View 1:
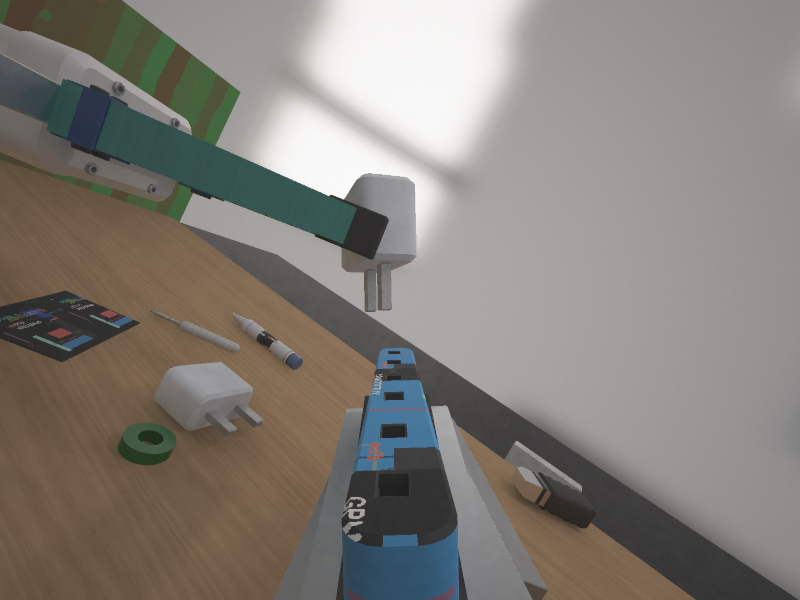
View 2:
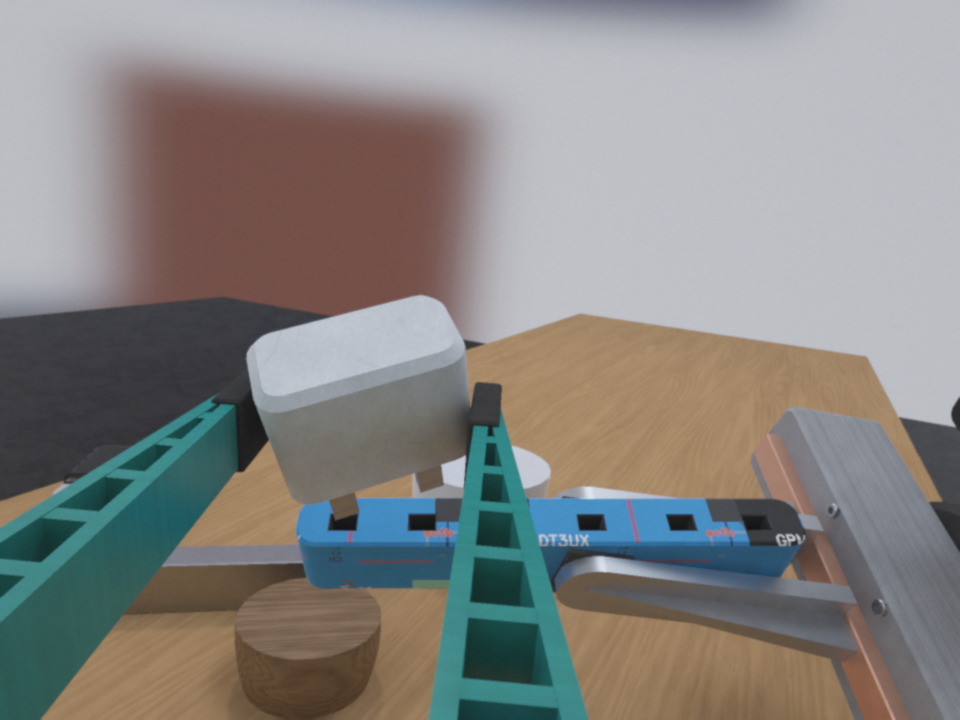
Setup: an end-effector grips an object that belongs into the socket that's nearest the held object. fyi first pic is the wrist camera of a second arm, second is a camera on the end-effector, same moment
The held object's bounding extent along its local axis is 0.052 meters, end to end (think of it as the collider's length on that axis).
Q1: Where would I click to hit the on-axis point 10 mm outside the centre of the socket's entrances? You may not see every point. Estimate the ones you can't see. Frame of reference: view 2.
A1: (380, 500)

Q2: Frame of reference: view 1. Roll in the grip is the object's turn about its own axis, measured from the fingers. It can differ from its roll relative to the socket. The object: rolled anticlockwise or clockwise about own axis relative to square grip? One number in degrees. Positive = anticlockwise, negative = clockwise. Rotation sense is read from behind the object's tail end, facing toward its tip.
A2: +25

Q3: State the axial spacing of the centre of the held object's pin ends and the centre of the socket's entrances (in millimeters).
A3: 20.4

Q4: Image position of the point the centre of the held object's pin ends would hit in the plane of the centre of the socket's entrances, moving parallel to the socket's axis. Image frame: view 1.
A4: (378, 358)

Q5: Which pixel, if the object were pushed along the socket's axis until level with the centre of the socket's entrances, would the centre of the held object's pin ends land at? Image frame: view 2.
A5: (392, 543)

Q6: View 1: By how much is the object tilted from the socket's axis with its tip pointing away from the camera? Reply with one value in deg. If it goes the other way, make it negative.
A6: -5

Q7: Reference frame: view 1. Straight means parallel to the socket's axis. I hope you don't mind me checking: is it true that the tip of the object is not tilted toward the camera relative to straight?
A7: No

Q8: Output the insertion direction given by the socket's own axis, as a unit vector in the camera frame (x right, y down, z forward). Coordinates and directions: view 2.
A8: [-0.04, 0.74, 0.67]

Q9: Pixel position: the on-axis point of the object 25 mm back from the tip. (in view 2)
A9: (373, 431)

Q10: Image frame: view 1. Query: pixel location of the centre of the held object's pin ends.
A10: (377, 311)

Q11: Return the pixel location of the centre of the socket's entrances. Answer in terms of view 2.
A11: (382, 522)

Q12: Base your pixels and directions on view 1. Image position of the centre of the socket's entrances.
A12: (394, 356)

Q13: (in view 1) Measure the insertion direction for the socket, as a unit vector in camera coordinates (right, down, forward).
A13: [0.02, 1.00, 0.04]

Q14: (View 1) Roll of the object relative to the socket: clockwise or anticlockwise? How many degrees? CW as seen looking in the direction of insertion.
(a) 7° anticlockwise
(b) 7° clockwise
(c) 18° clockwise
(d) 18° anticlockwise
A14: d

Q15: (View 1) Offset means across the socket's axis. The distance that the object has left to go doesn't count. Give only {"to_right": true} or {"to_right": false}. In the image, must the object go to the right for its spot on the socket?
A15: {"to_right": true}

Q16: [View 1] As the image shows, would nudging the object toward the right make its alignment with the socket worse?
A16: No

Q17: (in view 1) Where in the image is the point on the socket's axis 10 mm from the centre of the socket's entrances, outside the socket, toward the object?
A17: (393, 334)

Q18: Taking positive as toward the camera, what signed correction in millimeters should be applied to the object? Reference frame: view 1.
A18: -2.9 mm

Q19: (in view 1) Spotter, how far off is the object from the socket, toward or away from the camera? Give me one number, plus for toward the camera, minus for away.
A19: +2.9 mm

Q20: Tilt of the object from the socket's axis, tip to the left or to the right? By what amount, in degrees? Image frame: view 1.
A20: 0°

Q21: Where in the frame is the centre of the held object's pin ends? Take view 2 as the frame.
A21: (389, 497)

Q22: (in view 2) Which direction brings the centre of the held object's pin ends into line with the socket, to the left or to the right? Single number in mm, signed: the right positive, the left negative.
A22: -2.1
